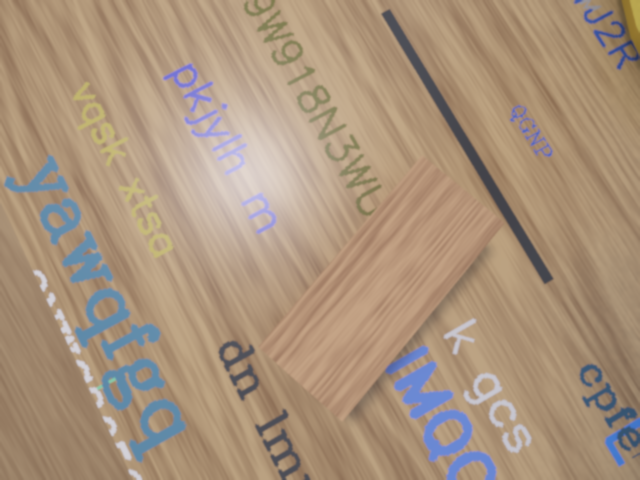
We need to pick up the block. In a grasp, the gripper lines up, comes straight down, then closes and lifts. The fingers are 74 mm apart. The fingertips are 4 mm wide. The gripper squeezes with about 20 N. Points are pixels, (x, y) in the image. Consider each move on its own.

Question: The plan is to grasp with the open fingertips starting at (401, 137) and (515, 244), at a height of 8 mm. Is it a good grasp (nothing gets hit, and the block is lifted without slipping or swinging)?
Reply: No

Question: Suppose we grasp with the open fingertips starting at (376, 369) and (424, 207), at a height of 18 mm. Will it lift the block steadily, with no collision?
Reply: No.

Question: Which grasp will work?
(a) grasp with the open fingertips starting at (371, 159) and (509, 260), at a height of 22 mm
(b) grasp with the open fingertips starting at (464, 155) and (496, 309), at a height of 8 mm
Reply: (a)

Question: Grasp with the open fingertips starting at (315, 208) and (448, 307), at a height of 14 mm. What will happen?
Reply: It's held firmly, and lifts cleanly.

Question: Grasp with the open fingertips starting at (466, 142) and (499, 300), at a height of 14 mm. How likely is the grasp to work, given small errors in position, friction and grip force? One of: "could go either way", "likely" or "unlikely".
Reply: unlikely

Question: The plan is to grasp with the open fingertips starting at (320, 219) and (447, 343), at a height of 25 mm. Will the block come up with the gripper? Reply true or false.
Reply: true

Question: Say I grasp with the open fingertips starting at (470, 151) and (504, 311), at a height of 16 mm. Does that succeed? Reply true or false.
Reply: false

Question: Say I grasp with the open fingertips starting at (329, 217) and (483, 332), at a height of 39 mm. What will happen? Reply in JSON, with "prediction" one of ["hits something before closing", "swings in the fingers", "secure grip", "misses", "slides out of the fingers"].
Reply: {"prediction": "misses"}

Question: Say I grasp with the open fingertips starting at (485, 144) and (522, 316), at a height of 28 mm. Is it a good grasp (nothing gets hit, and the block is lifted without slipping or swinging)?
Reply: No.

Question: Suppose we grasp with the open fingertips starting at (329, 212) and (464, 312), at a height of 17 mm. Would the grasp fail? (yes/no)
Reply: no

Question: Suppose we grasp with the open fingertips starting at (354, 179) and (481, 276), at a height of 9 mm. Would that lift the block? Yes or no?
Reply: Yes

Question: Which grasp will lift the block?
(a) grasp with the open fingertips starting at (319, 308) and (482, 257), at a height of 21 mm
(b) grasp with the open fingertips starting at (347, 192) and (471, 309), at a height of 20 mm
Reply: (b)
